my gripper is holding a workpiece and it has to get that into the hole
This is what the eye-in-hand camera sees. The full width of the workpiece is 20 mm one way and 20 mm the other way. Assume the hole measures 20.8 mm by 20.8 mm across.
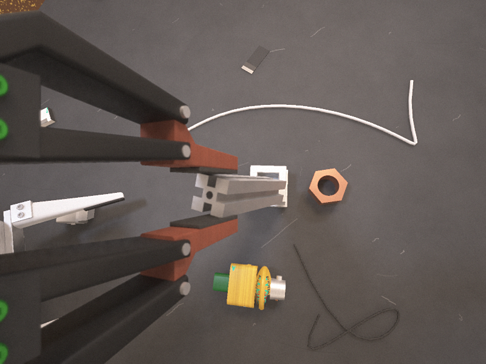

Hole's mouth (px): (267, 183)
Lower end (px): (273, 189)
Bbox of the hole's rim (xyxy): [256, 172, 278, 194]
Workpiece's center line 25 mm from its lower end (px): (264, 190)
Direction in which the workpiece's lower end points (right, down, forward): [0.42, 0.00, 0.91]
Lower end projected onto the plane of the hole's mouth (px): (274, 192)
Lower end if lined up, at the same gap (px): (267, 179)
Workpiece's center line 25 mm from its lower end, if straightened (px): (273, 183)
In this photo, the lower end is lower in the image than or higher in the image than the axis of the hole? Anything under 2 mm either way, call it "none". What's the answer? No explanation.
Lower
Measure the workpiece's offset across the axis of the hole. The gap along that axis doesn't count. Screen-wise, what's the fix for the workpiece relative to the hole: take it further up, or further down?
Take it further up on the screen.
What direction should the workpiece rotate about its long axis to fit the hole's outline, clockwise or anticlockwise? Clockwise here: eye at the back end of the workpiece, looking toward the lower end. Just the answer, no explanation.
Anticlockwise
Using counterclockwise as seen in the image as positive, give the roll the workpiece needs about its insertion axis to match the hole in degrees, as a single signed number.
12
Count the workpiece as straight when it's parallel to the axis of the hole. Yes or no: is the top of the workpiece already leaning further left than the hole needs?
yes
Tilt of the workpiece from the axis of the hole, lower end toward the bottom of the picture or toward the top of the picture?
Up
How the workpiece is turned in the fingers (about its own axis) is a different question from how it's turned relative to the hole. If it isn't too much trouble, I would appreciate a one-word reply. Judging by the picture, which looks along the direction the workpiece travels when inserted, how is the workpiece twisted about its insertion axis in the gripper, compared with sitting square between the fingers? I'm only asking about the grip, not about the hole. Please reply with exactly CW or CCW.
CW
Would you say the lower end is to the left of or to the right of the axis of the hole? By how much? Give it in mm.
6.0 mm right
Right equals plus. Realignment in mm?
-6.0 mm
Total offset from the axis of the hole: 11.0 mm
